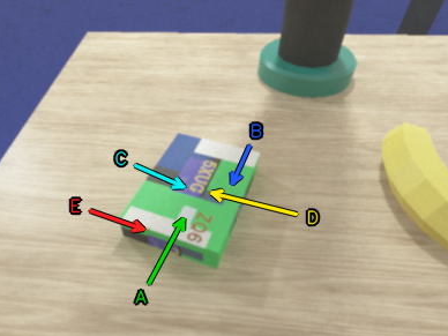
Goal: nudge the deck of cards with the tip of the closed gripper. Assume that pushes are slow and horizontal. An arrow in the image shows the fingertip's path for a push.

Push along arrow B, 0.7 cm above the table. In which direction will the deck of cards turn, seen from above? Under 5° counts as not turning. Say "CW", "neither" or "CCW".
CW
